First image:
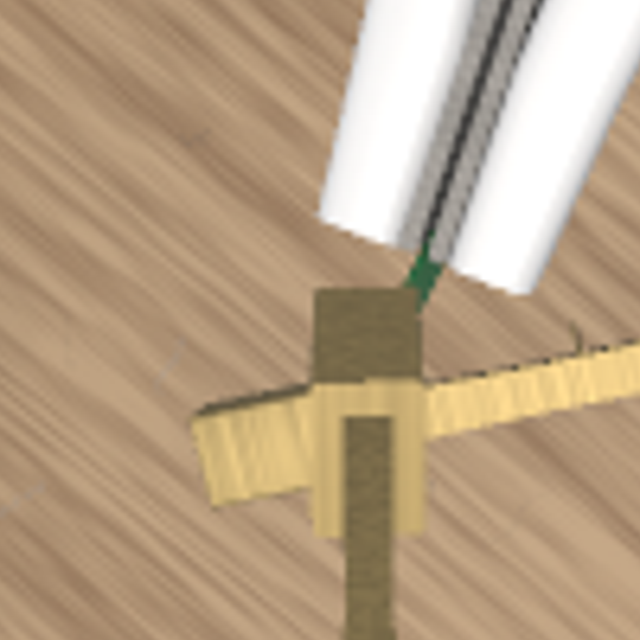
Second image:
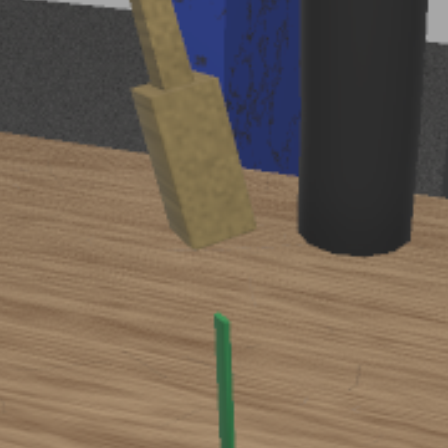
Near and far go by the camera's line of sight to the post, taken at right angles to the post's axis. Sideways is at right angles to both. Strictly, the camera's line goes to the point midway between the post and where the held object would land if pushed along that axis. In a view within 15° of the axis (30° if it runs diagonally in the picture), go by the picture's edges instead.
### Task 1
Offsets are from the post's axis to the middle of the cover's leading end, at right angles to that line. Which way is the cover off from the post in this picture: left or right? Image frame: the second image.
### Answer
left

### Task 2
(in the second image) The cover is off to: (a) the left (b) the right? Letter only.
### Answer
a

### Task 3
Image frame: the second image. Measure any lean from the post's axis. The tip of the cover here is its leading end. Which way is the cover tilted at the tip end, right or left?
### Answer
Right

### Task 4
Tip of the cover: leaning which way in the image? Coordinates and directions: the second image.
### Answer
Right

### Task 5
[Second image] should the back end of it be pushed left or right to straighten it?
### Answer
right

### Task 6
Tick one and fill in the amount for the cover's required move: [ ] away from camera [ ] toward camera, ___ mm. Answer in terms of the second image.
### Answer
Away from camera, 11 mm

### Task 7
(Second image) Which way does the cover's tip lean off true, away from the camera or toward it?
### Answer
Away

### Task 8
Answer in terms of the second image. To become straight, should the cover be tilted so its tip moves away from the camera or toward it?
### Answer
It should be tilted so its tip moves toward the camera.
